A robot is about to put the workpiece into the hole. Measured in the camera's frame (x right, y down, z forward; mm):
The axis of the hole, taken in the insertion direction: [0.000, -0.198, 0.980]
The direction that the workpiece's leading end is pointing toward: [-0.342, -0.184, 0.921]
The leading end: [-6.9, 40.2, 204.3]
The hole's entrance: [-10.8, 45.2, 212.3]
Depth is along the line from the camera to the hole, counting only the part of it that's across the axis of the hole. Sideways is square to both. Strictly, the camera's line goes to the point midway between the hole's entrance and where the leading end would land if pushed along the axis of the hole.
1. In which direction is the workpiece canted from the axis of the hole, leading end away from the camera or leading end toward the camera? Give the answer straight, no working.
away
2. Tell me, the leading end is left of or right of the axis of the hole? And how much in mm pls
right, 3.1 mm
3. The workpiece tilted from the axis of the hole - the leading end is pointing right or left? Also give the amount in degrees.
left, 20°
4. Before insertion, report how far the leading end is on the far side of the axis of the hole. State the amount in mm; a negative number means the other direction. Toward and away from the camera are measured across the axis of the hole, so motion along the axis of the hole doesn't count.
-6.8
